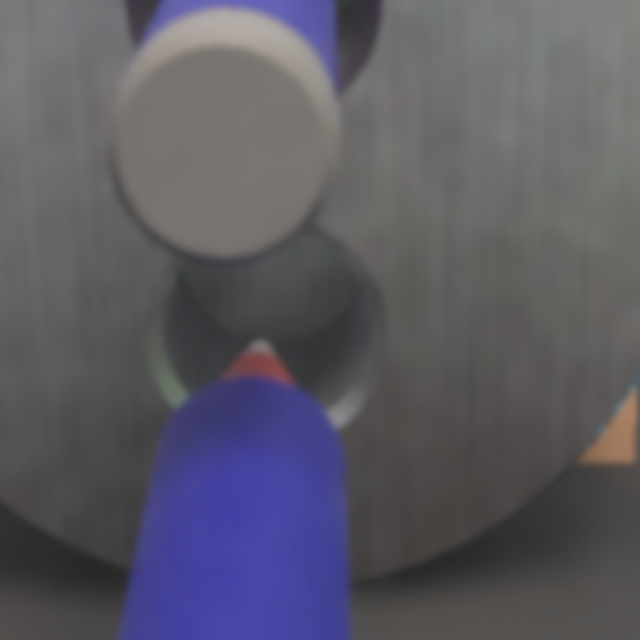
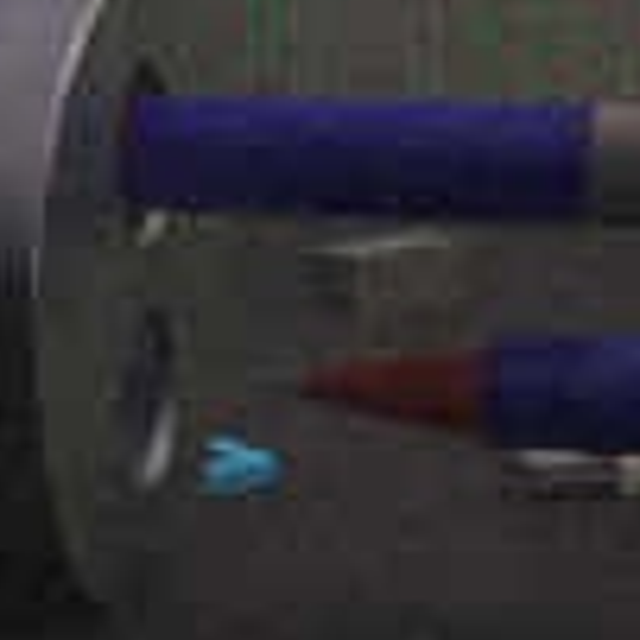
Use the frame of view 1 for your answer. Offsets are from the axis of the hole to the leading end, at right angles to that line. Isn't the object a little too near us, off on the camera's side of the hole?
Yes
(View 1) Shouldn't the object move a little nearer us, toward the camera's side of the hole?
No
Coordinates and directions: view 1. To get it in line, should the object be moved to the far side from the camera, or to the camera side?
To the far side from the camera, 3.5 mm.
